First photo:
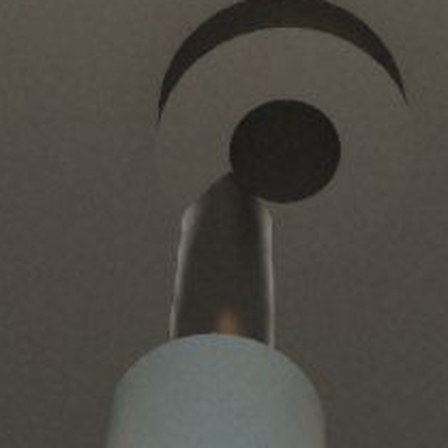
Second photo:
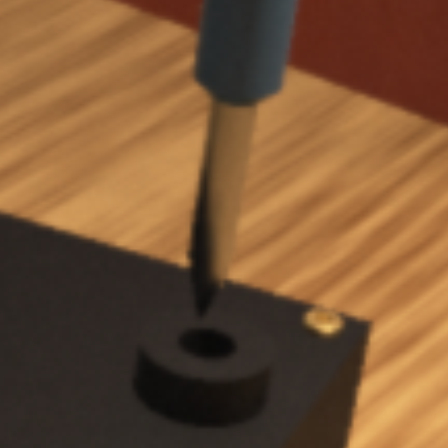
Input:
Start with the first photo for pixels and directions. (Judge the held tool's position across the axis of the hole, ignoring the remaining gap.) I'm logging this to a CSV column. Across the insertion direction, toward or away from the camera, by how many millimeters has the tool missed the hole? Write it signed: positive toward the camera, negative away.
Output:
-1.1
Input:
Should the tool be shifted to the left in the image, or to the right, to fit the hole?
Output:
It should be shifted to the right.
